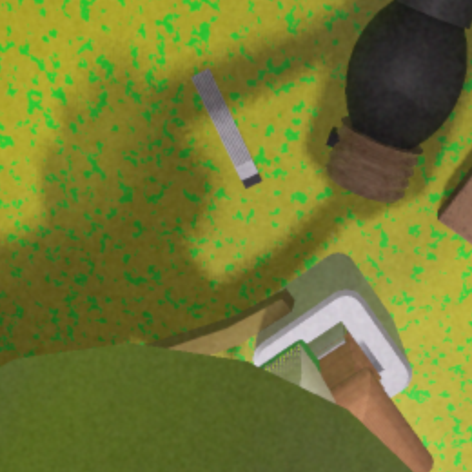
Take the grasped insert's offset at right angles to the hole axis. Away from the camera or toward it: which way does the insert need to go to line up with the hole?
away
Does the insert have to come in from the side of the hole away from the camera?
No
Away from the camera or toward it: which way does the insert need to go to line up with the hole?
away
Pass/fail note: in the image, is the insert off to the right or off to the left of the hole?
Off to the left
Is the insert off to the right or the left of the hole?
It's off to the left.
